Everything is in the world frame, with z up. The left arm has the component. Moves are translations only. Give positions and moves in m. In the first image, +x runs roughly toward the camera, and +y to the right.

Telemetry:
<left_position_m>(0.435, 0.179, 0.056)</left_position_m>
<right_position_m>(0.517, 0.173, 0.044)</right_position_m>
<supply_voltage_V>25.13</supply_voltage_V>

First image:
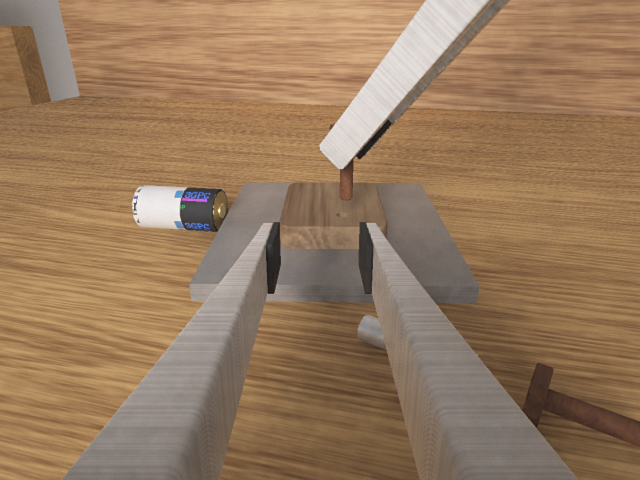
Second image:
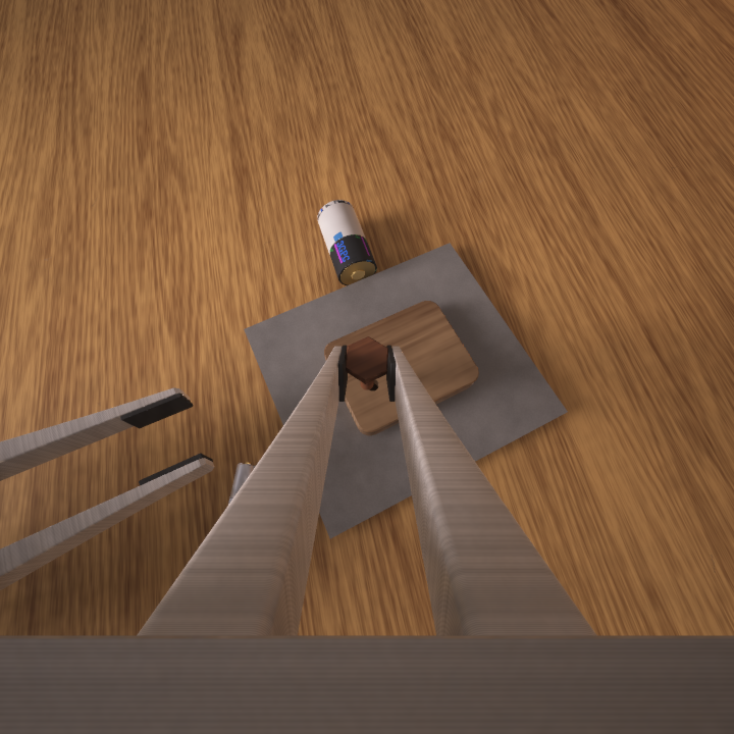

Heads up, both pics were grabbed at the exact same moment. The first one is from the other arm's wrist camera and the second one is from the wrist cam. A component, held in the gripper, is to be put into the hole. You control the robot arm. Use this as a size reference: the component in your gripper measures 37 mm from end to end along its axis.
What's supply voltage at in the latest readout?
25.13 V

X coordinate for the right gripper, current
0.517 m
